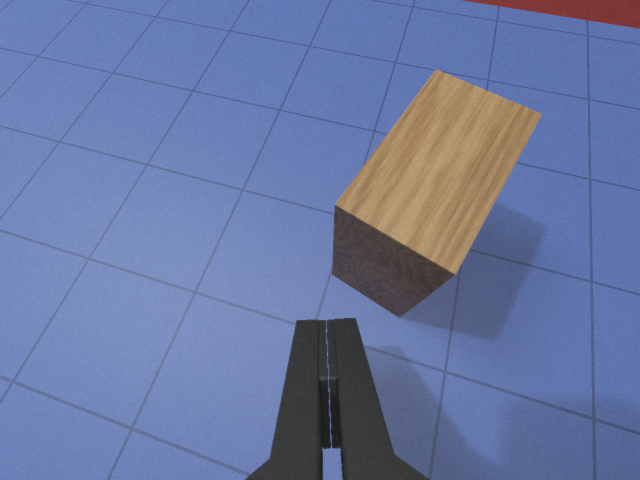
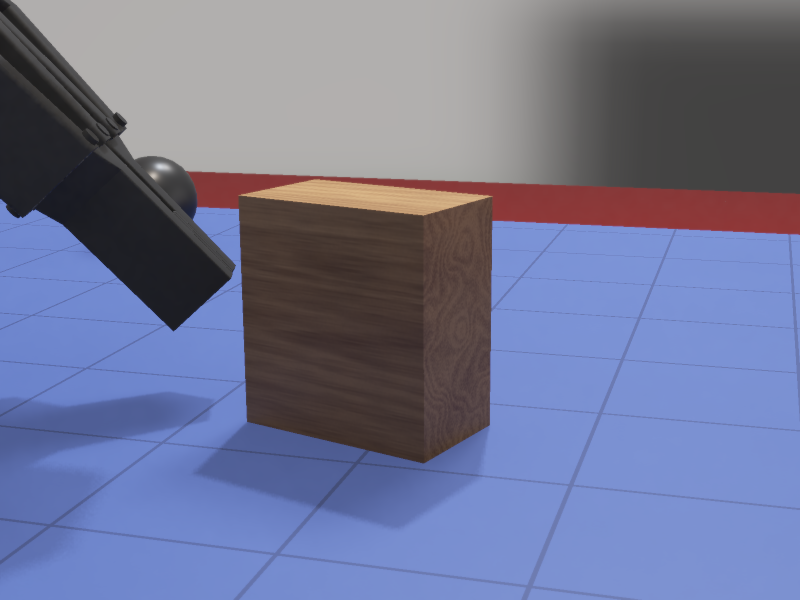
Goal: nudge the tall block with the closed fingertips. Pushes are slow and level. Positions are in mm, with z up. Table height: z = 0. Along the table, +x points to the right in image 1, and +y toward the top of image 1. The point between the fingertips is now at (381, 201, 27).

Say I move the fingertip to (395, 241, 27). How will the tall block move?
It slides, and turns clockwise by about 20° (seen from above).

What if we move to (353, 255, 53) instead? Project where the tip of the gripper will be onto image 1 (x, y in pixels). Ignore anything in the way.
(230, 151)

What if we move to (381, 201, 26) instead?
(327, 349)

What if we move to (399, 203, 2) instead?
(373, 348)

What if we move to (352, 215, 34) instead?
(231, 300)

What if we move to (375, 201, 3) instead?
(309, 354)
